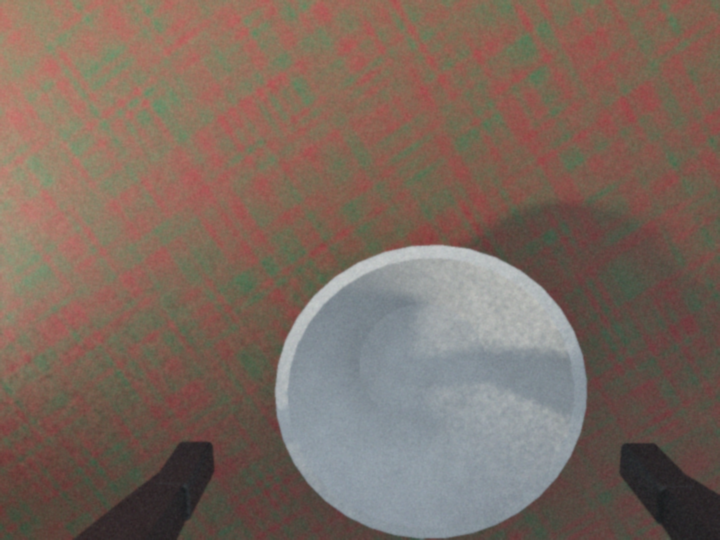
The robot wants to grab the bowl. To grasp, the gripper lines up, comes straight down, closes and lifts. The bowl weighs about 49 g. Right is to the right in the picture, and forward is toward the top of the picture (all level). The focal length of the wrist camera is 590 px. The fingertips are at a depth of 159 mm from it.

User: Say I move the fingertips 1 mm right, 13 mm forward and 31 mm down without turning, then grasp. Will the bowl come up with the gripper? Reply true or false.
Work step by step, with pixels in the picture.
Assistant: Open fingertips: (240, 372) and (584, 372)
Their height above the table: 14 mm
Way in: clear.
The fingers overlap it by 18 mm from their tips.
Width at the pads: 87 mm
Once gripped, the pads press on it head-on.
Weight: about 49 g
Center of mass: (424, 376), 5 mm horizontally from the middle of where it's gripped
The pads can hold that.
Answer: true

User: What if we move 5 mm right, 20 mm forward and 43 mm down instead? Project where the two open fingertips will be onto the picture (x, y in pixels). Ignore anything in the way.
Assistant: (261, 339) and (588, 338)

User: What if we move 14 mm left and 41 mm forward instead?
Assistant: (153, 310) and (577, 309)
